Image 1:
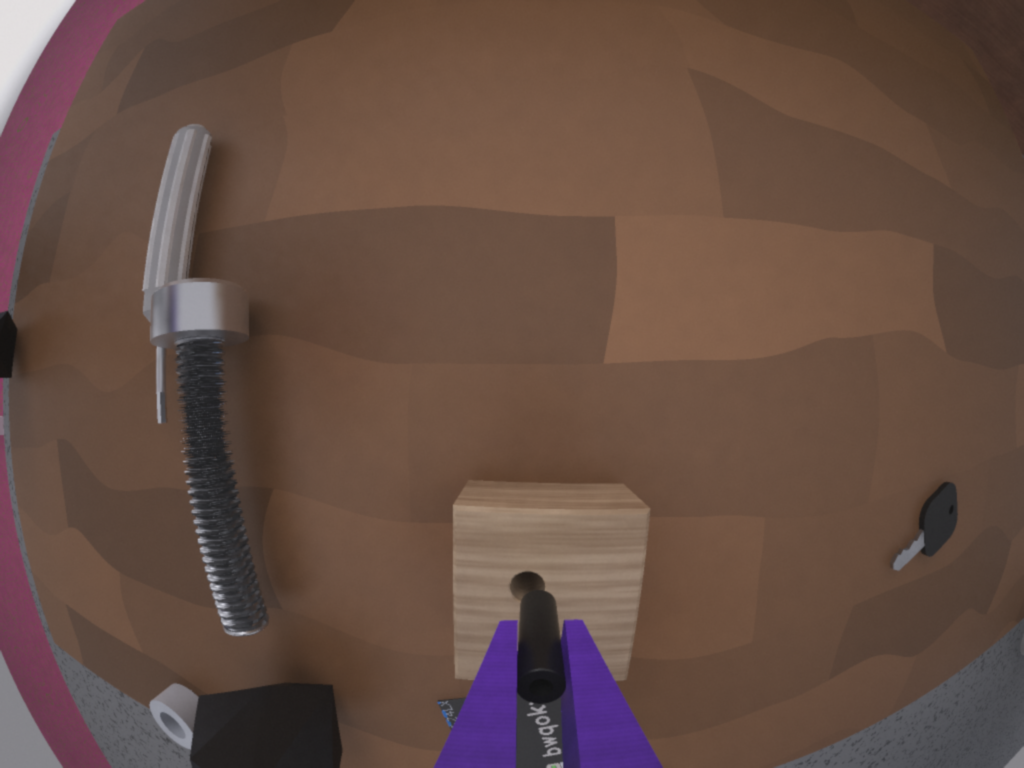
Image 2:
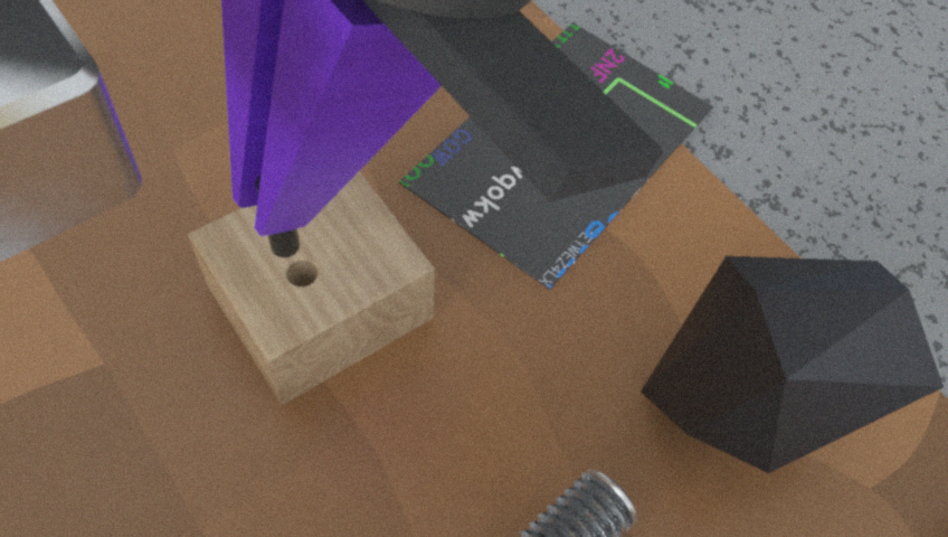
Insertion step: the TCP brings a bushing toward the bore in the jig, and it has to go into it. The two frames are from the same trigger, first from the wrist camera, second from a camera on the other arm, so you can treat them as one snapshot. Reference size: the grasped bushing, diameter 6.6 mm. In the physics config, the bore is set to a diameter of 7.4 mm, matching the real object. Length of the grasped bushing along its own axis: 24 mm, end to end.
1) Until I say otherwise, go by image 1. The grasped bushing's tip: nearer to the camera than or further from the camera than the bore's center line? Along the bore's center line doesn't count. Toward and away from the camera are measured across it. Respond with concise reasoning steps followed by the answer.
Image 1: leading end at (538, 605), bore at (527, 587)
Image 2: leading end at (285, 245), bore at (301, 272)
Let g be the gap along the axis, d the offset away from image 1's camera, and s the offset to the right in image 1
s ≈ 1.9 mm
In image 1 it looks 3.4 mm out along the axis: 0.45 g + 0.89 d - 0.02 s = 3.4
In image 2 it looks -2.4 mm across the axis (right is positive): 0.91 d - 0.41 s = -2.4
Solving: g = 11.2 mm, d = -1.8 mm
=> nearer
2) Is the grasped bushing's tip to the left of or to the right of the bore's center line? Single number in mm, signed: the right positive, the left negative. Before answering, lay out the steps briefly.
Leading end at (538, 605), bore at (527, 587)
Gap along the axis ≈ 11.3 mm
Pushed straight in, it lands at (536, 579)
Its miss has a component of 9.3 px to the right
Scale that way ≈ 4.82 px/mm
Offset = 9.3 / 4.82 = 1.9 mm
=> 1.9
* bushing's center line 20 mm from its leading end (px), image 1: (540, 669)
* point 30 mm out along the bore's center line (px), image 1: (528, 674)
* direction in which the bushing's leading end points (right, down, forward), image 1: [0.04, 0.02, 1.00]
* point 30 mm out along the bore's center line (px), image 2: (286, 198)
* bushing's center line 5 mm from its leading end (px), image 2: (282, 233)
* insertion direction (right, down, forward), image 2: [-0.06, 0.52, 0.85]
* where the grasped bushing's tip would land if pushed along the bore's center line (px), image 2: (290, 271)
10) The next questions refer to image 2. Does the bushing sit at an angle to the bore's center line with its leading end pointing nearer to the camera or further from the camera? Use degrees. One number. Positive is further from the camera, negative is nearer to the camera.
1
